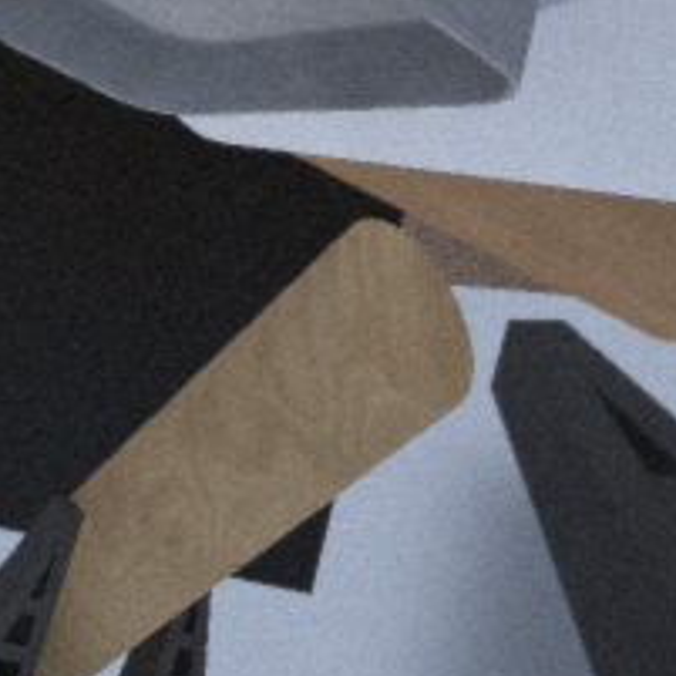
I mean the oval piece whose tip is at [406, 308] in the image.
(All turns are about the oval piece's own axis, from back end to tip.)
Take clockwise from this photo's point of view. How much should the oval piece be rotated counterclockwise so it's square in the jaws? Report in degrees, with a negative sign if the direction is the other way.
+6
